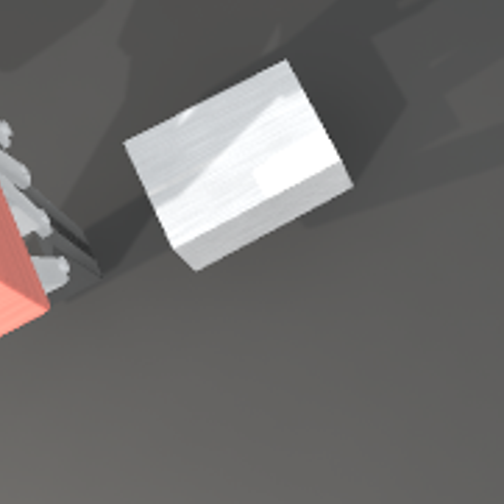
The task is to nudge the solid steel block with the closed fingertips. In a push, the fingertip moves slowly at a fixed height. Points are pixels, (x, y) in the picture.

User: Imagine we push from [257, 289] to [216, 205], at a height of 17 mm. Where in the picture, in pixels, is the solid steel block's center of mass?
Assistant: [241, 165]

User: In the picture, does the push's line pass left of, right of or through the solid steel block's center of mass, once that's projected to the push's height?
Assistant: Left of it

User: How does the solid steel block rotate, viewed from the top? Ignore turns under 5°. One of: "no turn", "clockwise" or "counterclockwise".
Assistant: clockwise
